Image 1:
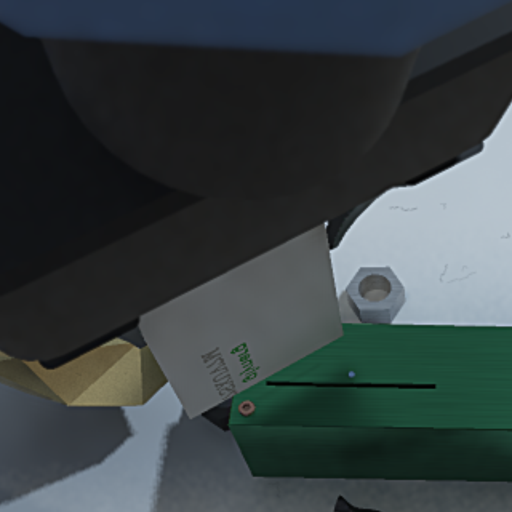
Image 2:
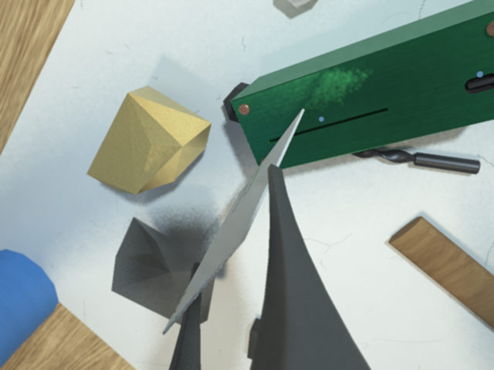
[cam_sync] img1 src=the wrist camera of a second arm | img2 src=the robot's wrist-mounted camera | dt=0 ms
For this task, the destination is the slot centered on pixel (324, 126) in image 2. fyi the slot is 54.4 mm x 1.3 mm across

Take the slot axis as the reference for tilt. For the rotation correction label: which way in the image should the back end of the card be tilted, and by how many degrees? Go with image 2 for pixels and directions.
Left, 4°
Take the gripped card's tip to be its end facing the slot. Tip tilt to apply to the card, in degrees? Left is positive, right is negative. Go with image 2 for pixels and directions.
-4°
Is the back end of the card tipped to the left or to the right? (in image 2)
right
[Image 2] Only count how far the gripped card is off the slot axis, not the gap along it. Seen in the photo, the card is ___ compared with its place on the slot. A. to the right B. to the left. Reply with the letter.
B
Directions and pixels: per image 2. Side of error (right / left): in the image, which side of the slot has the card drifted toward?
Left
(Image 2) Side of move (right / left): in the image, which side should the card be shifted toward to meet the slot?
Right
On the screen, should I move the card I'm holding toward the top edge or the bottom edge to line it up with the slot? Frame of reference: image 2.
top
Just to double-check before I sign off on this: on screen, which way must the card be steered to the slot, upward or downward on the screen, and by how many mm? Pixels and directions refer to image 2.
Upward, 12.5 mm
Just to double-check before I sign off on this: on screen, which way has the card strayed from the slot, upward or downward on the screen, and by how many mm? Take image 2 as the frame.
Downward, 12.5 mm
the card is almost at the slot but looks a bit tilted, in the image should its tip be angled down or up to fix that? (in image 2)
its tip should be angled down.
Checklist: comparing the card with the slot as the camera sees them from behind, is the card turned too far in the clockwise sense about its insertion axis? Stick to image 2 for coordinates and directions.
No
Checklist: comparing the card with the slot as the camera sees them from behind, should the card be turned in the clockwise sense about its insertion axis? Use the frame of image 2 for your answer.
Yes
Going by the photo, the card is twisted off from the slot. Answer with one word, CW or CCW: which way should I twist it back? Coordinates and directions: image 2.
CW
